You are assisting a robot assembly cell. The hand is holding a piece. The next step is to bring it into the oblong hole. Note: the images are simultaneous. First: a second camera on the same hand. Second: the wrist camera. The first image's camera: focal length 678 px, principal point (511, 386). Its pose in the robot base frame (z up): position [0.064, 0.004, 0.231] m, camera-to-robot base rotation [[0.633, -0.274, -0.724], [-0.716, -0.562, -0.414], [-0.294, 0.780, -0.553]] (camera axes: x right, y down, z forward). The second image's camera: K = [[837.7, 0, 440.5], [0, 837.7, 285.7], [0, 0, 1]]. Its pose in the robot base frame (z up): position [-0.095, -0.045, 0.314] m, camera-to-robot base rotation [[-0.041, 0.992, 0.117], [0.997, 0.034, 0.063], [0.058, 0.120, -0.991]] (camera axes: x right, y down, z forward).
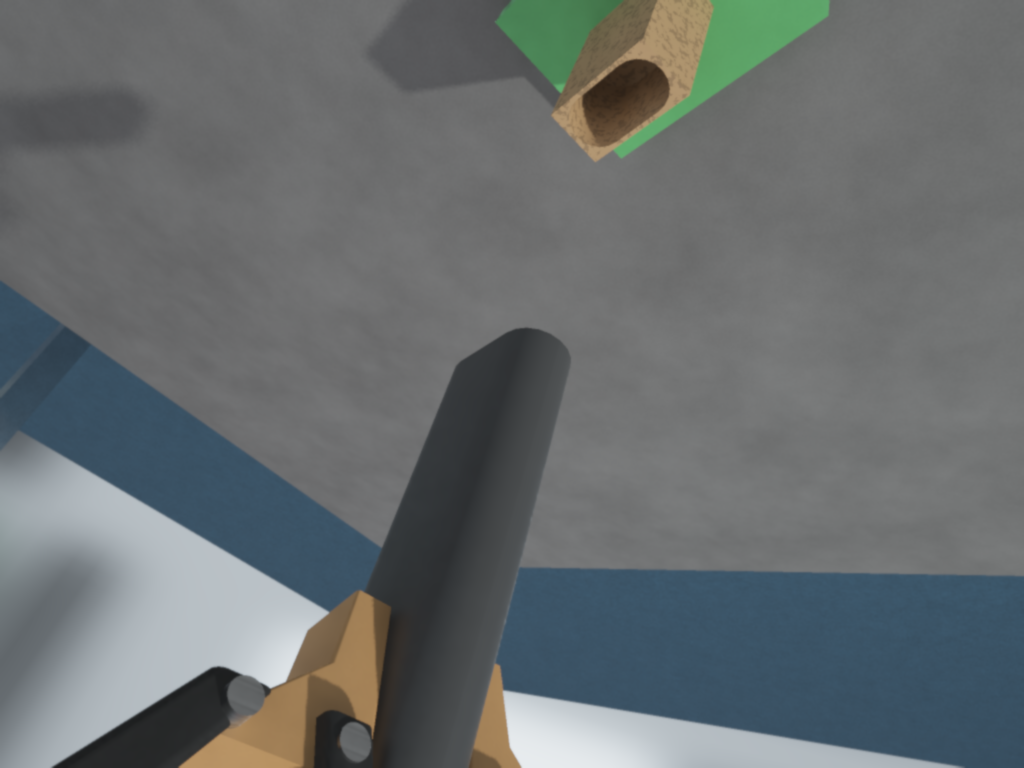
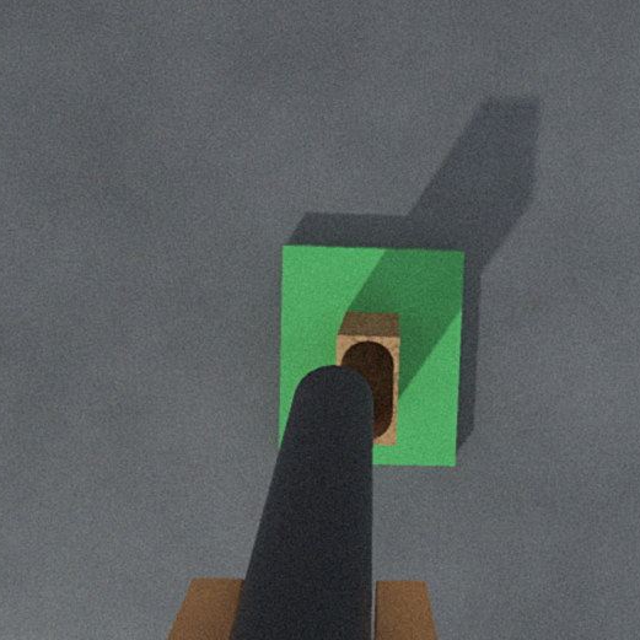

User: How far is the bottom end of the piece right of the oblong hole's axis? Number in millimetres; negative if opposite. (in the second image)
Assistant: -4
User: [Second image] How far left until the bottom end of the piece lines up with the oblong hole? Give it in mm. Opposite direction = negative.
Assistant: -4
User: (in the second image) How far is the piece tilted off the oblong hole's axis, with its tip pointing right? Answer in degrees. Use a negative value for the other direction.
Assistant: -1
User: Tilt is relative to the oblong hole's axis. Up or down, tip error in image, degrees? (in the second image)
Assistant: Up 6°
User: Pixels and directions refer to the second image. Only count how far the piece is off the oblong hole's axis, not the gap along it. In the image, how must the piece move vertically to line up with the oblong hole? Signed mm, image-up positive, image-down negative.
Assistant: -12 mm
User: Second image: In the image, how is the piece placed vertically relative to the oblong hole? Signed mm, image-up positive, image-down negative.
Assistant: +12 mm
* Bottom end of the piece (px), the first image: (509, 369)
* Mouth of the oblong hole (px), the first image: (617, 105)
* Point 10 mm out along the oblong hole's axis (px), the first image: (609, 126)
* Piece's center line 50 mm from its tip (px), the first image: (441, 575)
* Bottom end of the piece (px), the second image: (332, 437)
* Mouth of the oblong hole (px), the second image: (366, 390)
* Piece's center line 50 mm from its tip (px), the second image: (315, 574)
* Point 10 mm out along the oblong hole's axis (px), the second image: (365, 399)
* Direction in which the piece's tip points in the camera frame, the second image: [-0.08, -0.23, 0.97]
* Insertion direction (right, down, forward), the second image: [-0.06, -0.12, 0.99]
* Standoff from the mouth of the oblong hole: 87 mm
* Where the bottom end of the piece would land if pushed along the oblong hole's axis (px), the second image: (352, 353)
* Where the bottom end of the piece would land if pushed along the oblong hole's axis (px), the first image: (597, 140)
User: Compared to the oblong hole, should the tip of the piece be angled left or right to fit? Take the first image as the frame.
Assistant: Right.
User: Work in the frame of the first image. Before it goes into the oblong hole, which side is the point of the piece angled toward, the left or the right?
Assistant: It's angled toward the left.
